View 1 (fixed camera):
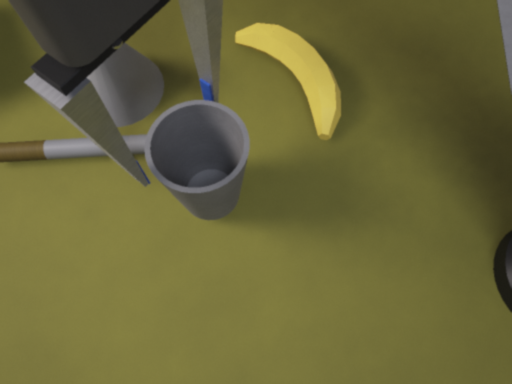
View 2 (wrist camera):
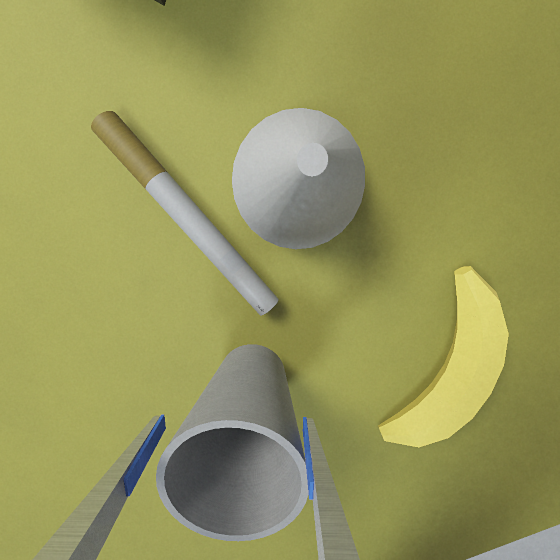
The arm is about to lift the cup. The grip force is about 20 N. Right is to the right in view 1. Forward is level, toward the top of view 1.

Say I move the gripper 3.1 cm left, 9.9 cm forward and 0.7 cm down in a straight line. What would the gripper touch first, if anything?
Nothing
